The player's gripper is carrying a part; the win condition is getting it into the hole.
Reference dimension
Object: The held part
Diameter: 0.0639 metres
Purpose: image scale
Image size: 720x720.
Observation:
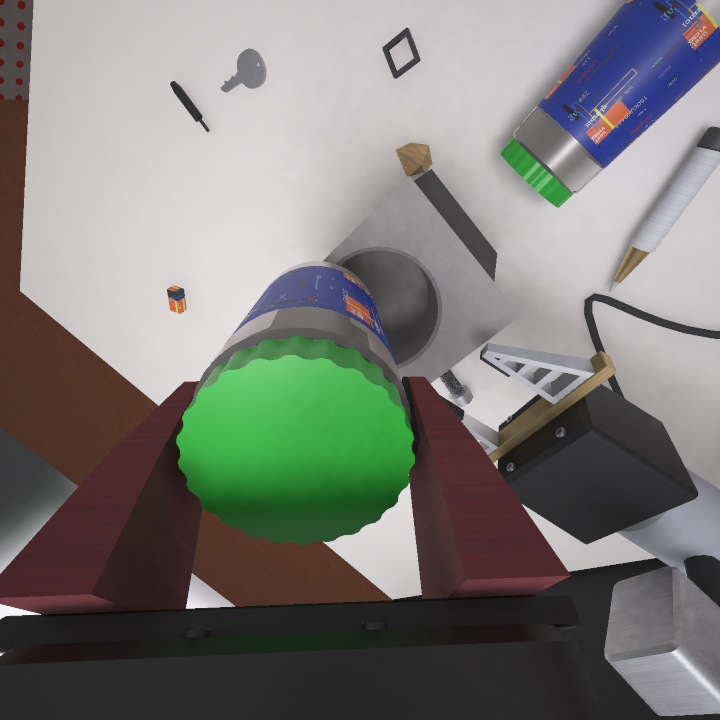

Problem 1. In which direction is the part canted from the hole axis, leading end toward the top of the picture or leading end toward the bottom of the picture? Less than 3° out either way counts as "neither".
up
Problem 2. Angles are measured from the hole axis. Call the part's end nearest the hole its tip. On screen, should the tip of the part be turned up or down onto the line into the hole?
down
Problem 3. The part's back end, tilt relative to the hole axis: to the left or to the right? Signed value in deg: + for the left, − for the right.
-7
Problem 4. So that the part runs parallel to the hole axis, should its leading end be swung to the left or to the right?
right
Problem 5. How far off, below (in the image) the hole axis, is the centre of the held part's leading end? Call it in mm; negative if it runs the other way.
2.9
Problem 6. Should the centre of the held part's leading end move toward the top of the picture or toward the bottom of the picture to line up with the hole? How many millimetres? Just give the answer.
up, 2.9 mm
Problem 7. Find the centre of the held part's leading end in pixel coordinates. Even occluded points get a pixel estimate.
[318, 319]
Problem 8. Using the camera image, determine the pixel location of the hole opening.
[377, 312]
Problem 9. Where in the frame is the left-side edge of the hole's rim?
[318, 311]
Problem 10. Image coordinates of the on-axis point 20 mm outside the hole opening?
[377, 320]
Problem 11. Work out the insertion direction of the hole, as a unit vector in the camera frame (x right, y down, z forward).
[0.09, -0.33, 0.94]
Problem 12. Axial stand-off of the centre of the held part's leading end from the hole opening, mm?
Hard to tell from nearly end-on: roughly 0 to 20 mm. A side view would help.
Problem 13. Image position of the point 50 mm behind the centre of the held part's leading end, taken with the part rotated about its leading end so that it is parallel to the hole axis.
[298, 344]
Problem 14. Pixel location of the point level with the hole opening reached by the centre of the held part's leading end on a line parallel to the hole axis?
[320, 316]
